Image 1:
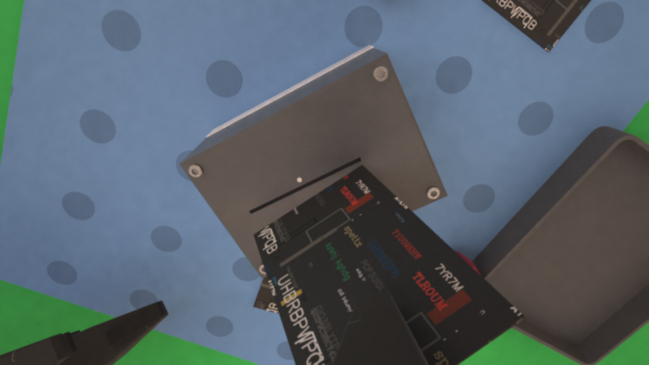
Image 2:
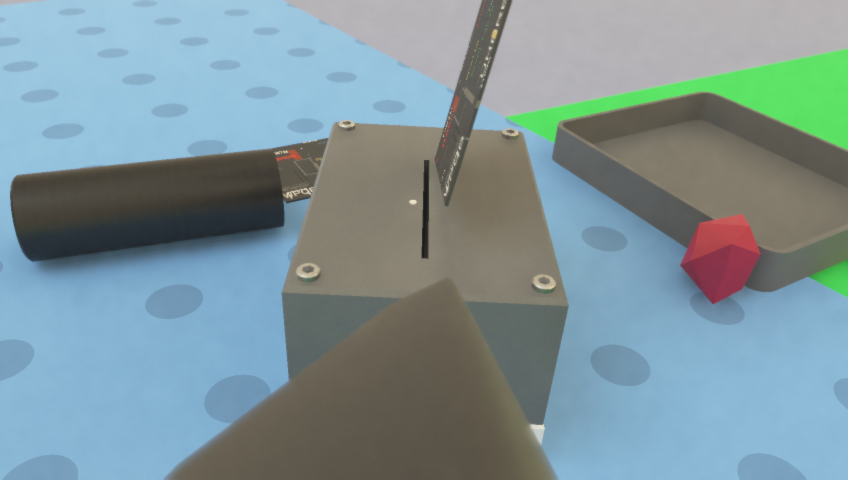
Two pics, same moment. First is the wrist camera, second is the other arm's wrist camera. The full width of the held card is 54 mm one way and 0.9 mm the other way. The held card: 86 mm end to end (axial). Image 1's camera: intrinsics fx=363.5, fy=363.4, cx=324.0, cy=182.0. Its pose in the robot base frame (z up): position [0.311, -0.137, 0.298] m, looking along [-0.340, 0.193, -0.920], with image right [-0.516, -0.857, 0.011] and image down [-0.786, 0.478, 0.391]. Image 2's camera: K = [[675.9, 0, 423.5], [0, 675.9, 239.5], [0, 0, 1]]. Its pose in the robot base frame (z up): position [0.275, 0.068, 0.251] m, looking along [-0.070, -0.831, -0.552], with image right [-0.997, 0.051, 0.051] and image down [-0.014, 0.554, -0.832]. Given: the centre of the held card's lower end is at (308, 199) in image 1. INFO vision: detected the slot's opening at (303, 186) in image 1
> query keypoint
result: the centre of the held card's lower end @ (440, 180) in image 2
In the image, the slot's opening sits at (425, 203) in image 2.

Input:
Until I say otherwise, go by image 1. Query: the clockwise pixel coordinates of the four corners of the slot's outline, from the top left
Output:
(250, 210), (358, 157), (360, 161), (252, 213)
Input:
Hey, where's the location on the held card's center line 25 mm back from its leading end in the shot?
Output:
(330, 233)
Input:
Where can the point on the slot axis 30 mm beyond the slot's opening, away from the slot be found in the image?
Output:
(300, 220)
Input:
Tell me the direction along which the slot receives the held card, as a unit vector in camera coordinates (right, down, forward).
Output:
[-0.01, -0.39, 0.92]
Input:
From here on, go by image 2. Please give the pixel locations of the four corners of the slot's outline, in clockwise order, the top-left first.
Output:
(424, 160), (429, 160), (428, 257), (421, 257)
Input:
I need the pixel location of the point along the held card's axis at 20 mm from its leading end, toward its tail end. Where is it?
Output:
(461, 111)
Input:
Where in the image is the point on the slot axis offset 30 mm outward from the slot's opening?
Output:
(431, 104)
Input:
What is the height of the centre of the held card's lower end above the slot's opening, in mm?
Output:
7
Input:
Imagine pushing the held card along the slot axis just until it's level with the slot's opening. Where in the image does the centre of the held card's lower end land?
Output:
(438, 202)
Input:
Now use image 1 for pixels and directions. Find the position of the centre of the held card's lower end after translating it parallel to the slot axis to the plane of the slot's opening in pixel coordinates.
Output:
(309, 192)
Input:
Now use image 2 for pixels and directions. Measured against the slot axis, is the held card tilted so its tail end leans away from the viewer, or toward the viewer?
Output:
Away
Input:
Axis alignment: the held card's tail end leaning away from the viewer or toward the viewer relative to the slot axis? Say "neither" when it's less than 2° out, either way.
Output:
Away
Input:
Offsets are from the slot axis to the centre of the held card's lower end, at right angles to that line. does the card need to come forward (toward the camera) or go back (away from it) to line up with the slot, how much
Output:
forward, 1 mm
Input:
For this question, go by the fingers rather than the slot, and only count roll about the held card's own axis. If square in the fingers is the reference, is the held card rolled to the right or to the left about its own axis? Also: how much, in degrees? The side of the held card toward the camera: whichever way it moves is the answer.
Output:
2° right
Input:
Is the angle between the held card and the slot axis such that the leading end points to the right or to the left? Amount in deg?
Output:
13° left
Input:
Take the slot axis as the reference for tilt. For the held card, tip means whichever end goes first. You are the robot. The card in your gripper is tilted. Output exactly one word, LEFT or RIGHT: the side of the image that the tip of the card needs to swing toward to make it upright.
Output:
RIGHT
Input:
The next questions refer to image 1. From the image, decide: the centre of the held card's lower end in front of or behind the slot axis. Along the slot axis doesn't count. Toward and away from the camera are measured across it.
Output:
Behind
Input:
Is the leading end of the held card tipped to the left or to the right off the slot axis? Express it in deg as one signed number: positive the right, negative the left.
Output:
-20
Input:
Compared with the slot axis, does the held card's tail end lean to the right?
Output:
Yes
